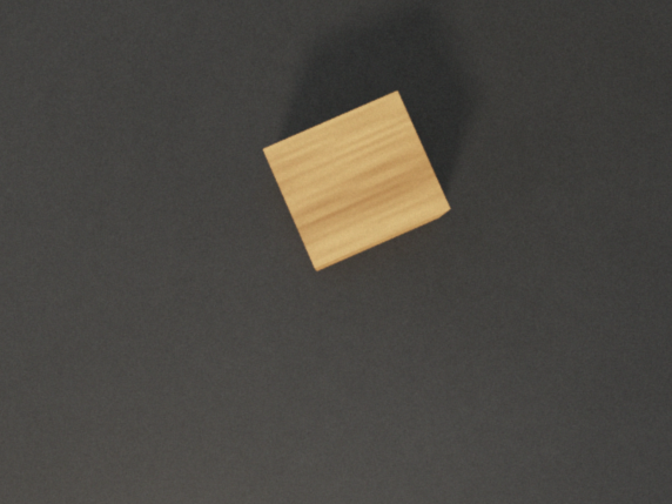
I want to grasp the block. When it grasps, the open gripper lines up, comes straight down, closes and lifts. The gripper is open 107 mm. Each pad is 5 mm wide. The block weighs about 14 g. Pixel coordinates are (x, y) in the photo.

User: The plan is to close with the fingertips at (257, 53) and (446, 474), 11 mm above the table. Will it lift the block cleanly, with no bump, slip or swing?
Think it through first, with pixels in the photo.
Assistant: Way in: clear.
The fingers overlap it by 14 mm from their tips.
Width at the pads: 29 mm
Once gripped, the pads press on it about 10° from head-on.
Weight: about 14 g
Center of mass: (355, 185), 8 mm horizontally from the middle of where it's gripped
The pads can hold that.
Answer: Yes
